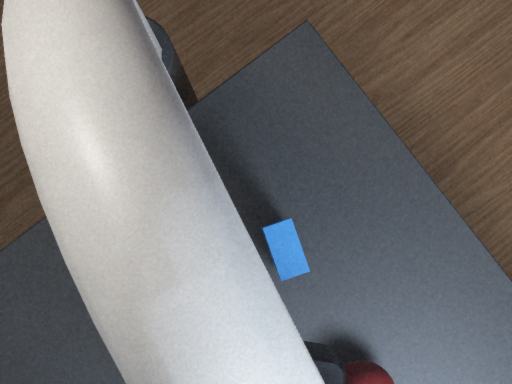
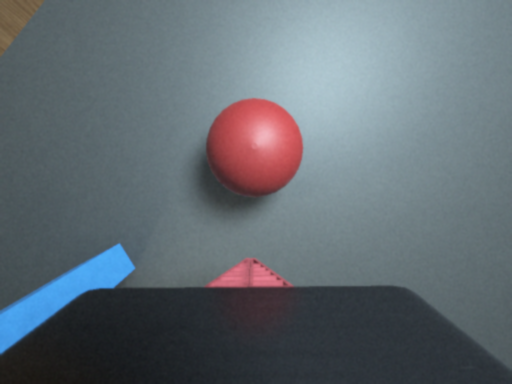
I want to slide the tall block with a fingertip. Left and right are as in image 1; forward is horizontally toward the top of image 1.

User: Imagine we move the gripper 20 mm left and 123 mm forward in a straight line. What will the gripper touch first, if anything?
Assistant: The tall block
